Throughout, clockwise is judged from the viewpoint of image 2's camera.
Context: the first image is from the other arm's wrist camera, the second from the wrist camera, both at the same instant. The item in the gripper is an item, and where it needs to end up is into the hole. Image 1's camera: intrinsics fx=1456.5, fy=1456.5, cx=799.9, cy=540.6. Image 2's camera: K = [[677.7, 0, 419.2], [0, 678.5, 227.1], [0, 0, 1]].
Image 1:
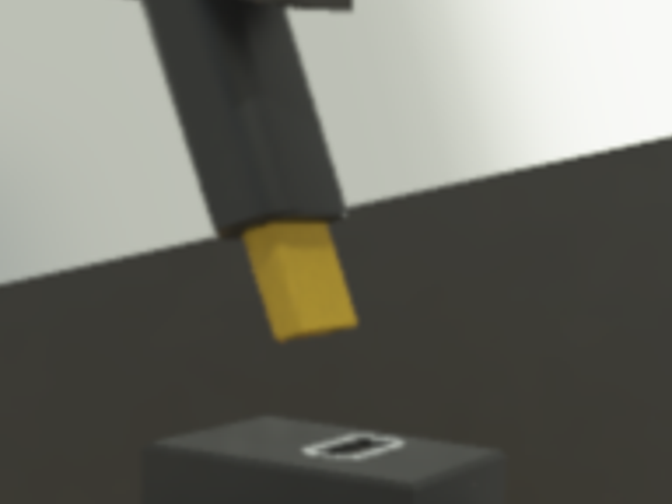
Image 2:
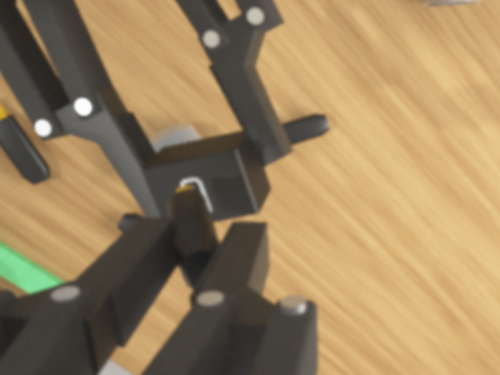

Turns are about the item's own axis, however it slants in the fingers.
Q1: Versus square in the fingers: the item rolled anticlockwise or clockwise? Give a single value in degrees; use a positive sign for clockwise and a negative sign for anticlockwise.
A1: -14
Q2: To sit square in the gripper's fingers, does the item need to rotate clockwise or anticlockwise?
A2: clockwise
